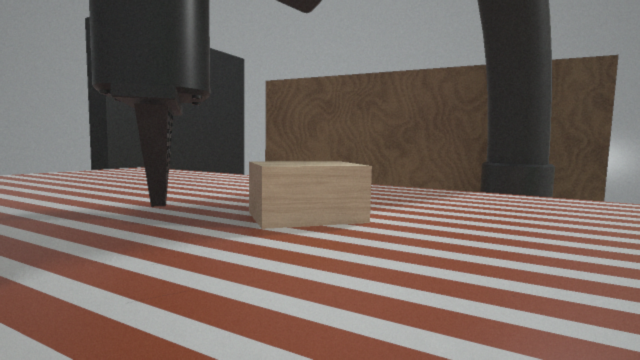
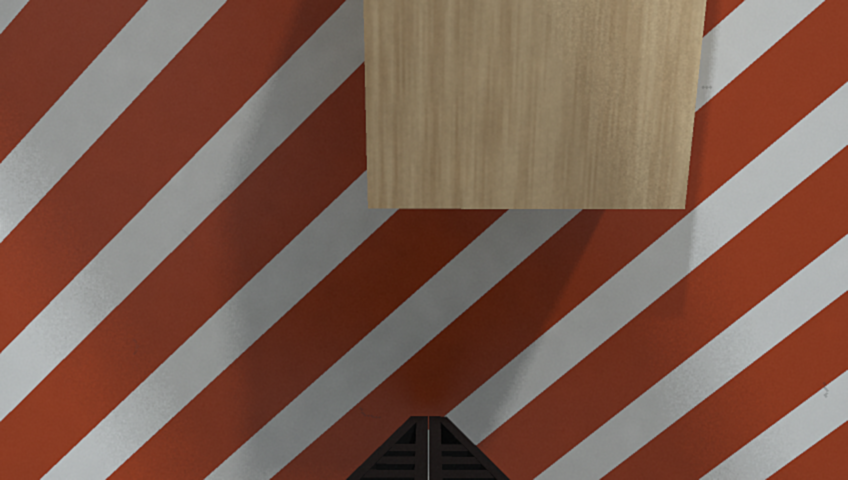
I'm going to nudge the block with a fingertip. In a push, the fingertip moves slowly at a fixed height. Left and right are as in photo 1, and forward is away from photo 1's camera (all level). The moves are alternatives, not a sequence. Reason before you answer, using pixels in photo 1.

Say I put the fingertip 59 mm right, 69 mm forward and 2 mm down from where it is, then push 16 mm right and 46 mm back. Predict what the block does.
Center of mass: (306, 190)
Path: (282, 194) to (300, 205)
The line of the push goes through the center of mass.
That leaves almost no lever to turn it.
Answer: It slides along with almost no turn.

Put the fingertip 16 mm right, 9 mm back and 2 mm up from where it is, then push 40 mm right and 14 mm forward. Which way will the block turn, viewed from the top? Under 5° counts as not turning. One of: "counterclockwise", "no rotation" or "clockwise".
Center of mass: (306, 190)
Path: (182, 204) to (264, 201)
The line of the push goes through the center of mass.
That leaves almost no lever to turn it.
Answer: no rotation

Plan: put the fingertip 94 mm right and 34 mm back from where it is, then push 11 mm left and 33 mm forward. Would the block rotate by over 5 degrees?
Center of mass: (306, 190)
Path: (338, 223) to (313, 209)
The line of the push goes through the center of mass.
That leaves almost no lever to turn it.
Answer: No

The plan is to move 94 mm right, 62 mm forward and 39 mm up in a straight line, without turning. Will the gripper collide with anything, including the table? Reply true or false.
Path of the gripper's tip: (158, 205) to (331, 138)
Height above the table: 7 mm to 46 mm
After 50 mm, a finger hits the block at (249, 161).
Answer: true

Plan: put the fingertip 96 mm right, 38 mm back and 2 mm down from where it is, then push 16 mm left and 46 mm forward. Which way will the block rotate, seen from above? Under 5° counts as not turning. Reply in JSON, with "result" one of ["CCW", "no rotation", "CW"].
Center of mass: (306, 190)
Path: (341, 228) to (308, 209)
The line of the push goes through the center of mass.
That leaves almost no lever to turn it.
Answer: {"result": "no rotation"}

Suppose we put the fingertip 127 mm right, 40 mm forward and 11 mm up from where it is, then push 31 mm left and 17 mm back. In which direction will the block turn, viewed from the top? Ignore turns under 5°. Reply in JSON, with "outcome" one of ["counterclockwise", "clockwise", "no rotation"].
Center of mass: (306, 190)
Path: (384, 181) to (336, 183)
The line of the push goes through the center of mass.
That leaves almost no lever to turn it.
Answer: {"outcome": "no rotation"}
